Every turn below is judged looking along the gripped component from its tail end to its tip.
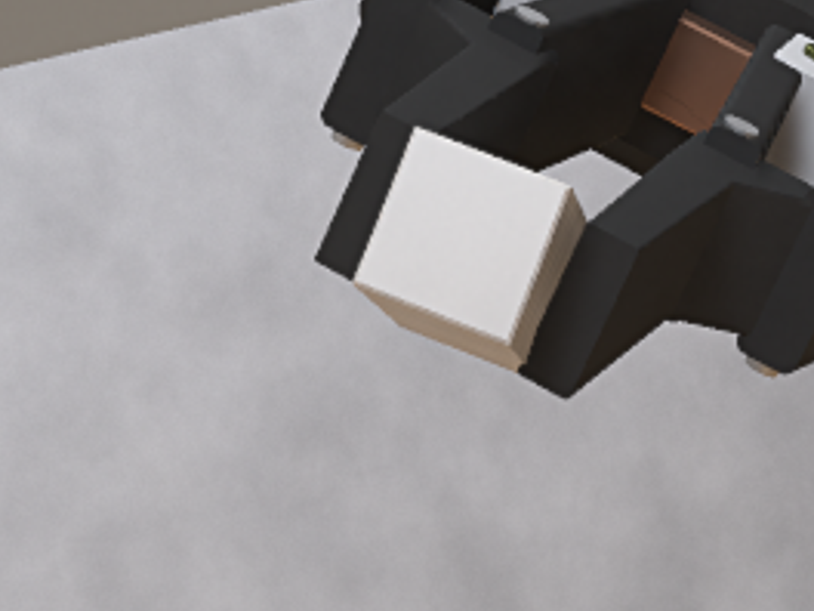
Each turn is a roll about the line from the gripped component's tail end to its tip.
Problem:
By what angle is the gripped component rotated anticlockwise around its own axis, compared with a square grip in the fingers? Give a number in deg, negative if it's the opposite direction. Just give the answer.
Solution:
-7
